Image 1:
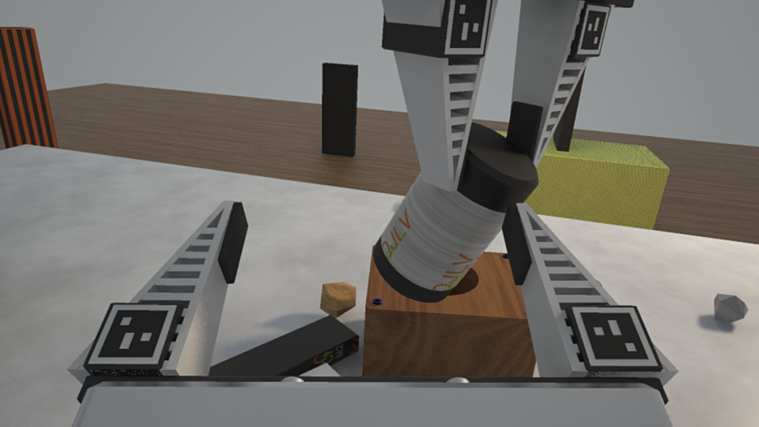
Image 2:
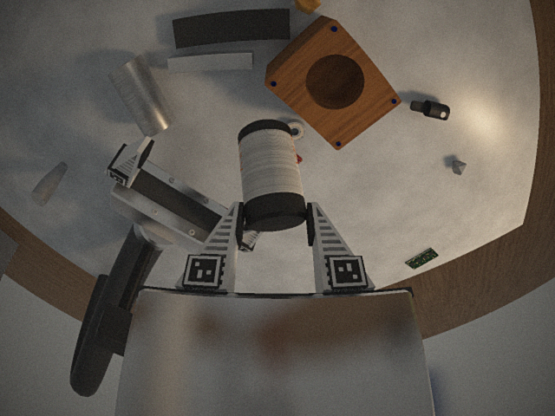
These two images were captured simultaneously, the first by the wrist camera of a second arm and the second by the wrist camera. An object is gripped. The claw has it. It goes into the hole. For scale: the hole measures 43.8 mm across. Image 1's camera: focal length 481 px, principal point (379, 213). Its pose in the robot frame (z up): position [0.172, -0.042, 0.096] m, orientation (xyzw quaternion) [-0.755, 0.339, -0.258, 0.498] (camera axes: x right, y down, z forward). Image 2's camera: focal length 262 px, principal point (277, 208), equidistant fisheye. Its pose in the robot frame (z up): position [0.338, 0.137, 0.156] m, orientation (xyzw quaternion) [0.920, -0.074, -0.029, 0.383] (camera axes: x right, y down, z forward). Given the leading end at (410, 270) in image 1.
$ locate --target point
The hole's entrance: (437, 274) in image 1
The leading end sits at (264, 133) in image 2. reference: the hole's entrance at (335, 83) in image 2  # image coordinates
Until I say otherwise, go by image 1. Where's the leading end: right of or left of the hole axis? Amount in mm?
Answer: left, 12.6 mm
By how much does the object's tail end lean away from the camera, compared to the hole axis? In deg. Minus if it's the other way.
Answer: -12
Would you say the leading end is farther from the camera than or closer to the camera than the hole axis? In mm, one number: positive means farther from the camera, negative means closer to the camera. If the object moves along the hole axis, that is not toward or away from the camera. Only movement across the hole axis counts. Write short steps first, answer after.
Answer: Image 1: leading end at (410, 270), hole at (437, 274)
Image 2: leading end at (264, 133), hole at (335, 83)
Let g be the gap along the axis, d the offset away from image 1's camera, and s the offset to the right in image 1
s ≈ -12.6 mm
In image 1 it looks 0.0 mm out along the axis: 0.88 g + 0.47 d + 0.01 s = 0.0
In image 2 it looks -56.8 mm across the axis (right is positive): 1.0 d + 0.08 s = -56.8
Solving: g = 29.9 mm, d = -55.8 mm
So: -55.8
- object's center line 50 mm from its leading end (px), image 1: (477, 177)
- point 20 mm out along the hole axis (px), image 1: (441, 240)
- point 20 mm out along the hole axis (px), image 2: (341, 92)
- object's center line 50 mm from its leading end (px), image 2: (274, 204)
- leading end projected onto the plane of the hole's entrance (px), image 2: (265, 114)
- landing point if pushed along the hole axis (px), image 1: (405, 332)
